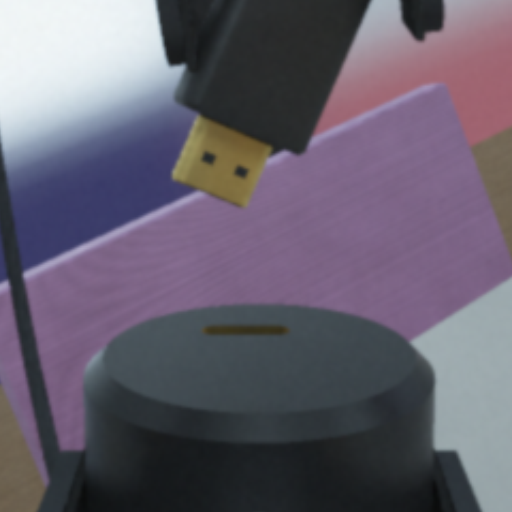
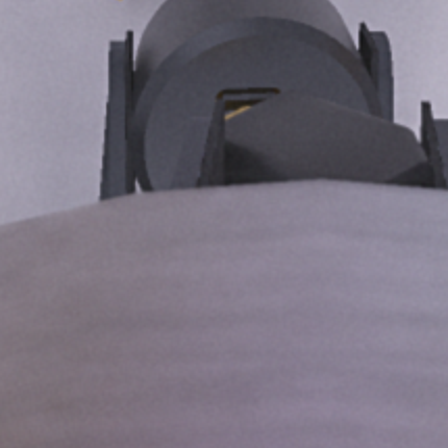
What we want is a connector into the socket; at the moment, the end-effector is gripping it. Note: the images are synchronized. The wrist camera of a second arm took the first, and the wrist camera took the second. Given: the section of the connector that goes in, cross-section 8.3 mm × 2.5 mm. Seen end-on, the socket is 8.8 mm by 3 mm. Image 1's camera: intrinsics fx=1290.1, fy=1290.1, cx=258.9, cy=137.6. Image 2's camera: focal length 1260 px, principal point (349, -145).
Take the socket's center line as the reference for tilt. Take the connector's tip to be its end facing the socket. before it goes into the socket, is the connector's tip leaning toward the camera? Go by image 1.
yes
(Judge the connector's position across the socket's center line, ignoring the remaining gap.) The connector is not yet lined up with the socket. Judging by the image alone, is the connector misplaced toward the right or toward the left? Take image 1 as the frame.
Toward the left
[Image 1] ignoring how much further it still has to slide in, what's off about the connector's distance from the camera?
it's too far
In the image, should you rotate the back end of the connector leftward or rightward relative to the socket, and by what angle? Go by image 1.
Leftward, 23.8°
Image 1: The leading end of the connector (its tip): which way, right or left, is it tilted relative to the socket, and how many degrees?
Left, 23.8°
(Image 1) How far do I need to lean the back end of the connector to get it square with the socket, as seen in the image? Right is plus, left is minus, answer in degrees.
-23.8°
